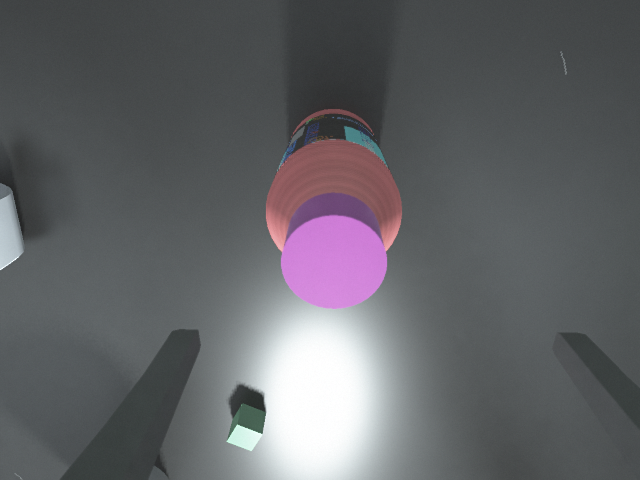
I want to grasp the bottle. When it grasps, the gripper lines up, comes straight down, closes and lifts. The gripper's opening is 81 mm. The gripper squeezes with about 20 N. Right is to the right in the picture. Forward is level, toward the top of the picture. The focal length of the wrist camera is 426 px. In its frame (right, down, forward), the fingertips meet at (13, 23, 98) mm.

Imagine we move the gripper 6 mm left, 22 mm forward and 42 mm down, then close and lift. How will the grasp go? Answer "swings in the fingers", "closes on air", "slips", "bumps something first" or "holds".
slips
